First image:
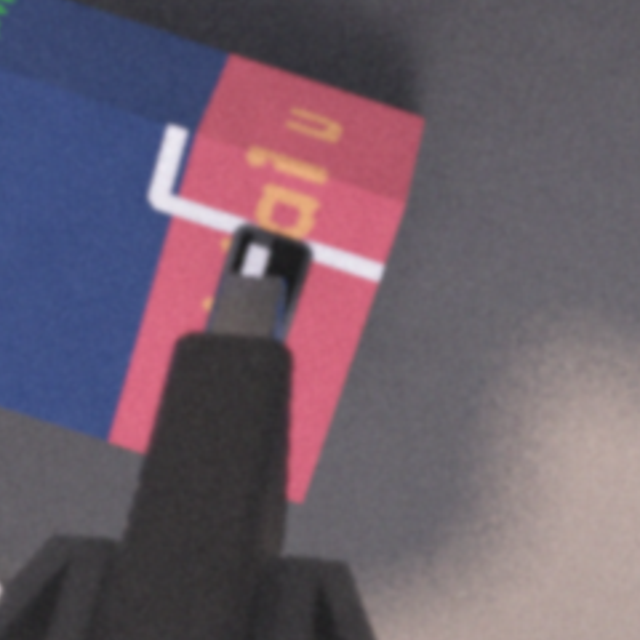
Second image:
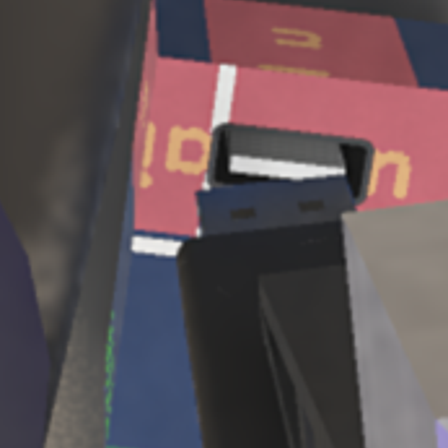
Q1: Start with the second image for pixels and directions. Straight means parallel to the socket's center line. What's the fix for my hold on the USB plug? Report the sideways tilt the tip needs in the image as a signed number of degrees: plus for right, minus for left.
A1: 2.5°

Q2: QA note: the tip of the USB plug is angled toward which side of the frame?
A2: Left

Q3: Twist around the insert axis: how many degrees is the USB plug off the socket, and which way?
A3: 13.5°, counterclockwise

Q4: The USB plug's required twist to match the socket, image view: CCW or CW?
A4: CW

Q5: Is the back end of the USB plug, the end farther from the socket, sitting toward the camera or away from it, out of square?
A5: Toward the camera

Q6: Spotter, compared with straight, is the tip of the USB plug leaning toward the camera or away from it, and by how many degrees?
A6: Away from the camera, 2.2°

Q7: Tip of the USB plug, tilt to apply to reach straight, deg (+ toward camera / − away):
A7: 2.2°

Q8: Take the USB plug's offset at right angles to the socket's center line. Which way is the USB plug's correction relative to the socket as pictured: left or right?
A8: Right

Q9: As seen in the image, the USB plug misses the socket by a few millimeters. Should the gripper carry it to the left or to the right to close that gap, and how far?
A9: To the right, 2 mm

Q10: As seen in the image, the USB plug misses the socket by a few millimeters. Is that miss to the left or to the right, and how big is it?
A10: To the left, 2 mm

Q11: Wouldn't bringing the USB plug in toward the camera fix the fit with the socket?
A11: No

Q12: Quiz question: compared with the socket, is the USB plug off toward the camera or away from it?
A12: Toward it
